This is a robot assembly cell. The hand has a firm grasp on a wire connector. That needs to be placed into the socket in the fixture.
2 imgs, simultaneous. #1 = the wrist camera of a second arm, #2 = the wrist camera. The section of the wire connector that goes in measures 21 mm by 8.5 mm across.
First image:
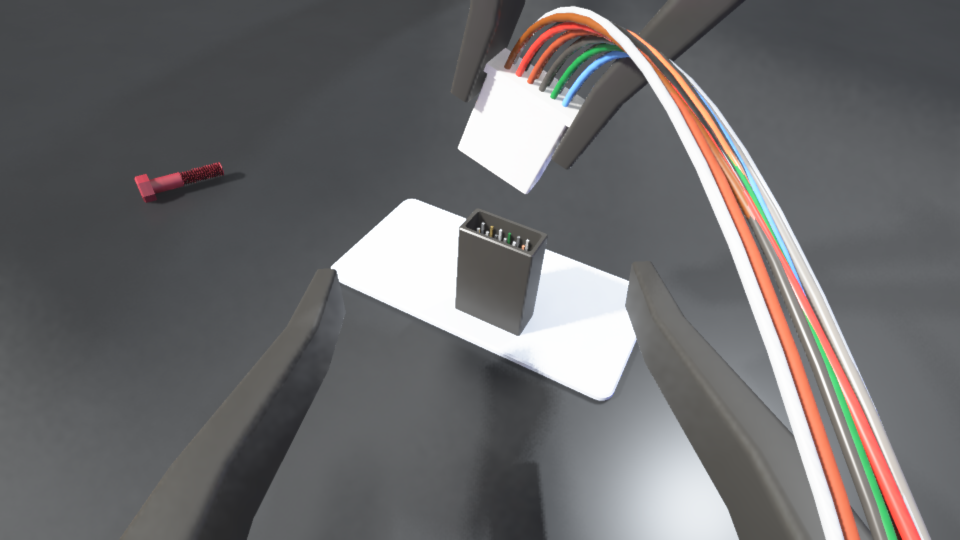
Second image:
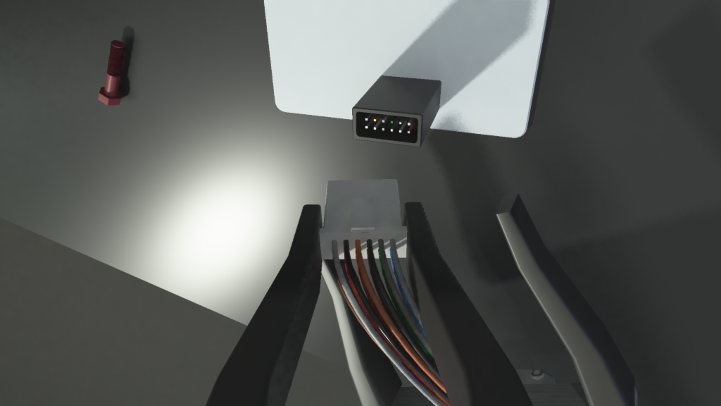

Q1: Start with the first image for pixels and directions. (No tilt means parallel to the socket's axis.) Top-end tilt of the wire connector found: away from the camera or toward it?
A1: The top end is tilted 10.2° toward the camera.
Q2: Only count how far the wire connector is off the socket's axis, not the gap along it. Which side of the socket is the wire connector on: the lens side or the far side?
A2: the lens side
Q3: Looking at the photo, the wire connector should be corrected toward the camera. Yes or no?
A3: No
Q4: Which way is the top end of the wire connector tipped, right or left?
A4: It's tipped right.
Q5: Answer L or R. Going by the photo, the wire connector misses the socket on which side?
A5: L
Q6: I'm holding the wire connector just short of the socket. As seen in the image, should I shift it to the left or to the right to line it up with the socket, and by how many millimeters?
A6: To the right, 3.2 mm
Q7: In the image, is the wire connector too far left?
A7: Yes
